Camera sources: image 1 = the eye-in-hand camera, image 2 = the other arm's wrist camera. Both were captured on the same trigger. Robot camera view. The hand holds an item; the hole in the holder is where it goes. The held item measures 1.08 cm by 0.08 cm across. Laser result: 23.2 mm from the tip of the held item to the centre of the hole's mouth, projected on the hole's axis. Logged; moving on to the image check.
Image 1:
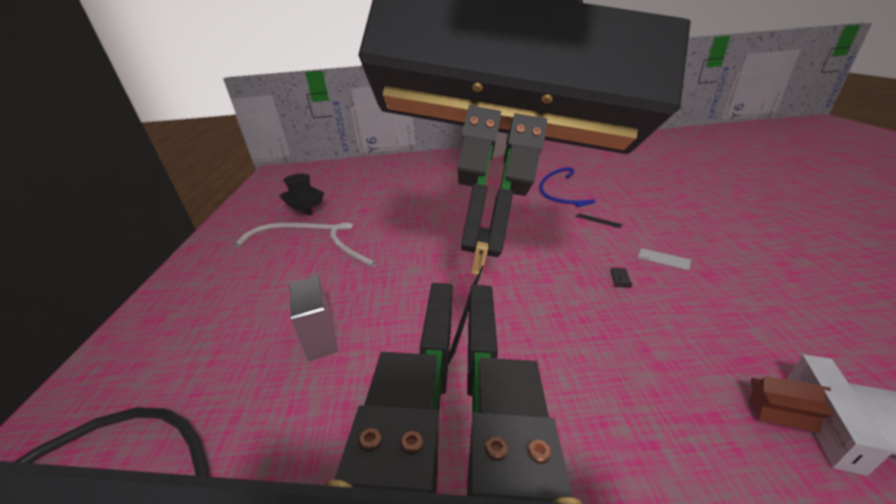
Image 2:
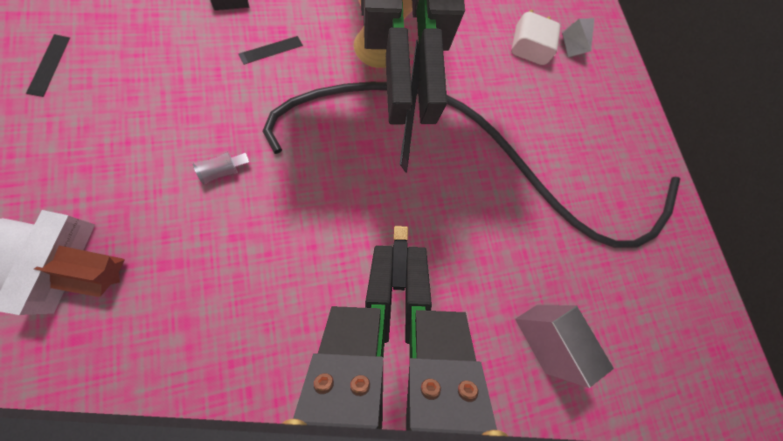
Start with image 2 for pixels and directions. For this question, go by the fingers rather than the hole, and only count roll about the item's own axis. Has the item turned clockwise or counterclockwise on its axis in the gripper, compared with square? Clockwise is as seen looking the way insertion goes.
Clockwise

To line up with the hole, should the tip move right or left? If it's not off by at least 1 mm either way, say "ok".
ok

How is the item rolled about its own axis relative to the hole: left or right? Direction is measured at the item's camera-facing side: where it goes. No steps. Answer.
Left

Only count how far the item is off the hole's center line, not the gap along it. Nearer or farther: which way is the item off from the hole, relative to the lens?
Nearer

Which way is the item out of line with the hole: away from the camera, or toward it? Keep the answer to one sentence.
It is out of line toward the camera.
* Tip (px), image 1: (477, 275)
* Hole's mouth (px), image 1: (479, 261)
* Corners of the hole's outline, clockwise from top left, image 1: (479, 250), (483, 250), (478, 272), (475, 271)
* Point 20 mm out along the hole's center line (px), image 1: (475, 284)
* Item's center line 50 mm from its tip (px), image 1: (450, 358)
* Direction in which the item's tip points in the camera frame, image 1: [0.23, -0.42, 0.88]
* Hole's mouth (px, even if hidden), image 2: (401, 228)
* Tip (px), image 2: (403, 168)
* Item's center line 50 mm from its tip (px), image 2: (418, 53)
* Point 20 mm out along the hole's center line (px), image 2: (402, 180)
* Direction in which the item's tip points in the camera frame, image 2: [-0.13, 0.98, -0.13]
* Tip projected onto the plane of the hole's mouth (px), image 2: (401, 226)
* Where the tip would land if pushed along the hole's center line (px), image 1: (481, 250)
